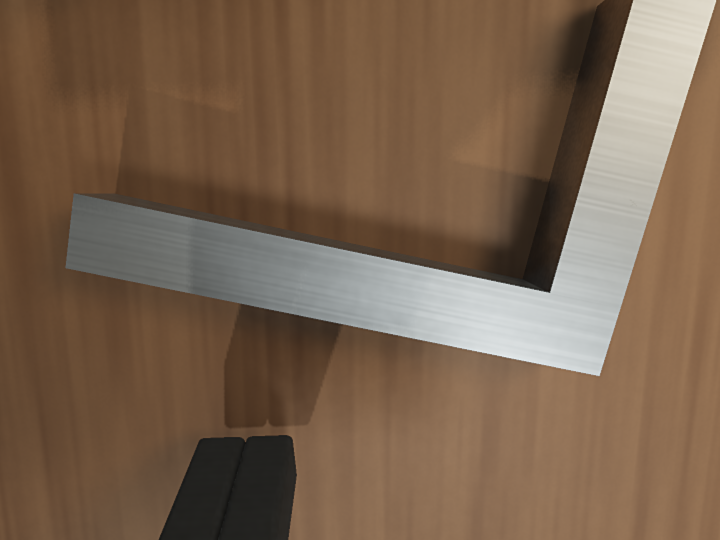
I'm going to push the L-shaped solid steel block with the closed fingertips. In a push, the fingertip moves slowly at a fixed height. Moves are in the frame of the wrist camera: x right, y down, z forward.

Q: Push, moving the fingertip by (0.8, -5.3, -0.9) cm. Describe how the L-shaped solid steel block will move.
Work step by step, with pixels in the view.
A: The push goes from (249, 458) to (278, 219).
In the view, it goes mostly up.
The center of mass is at (437, 236).
The push's line passes left of the center of mass.
Pushing up, left of the center of mass, turns it clockwise.
Answer: It slides, and turns clockwise by about 20° (seen from above).
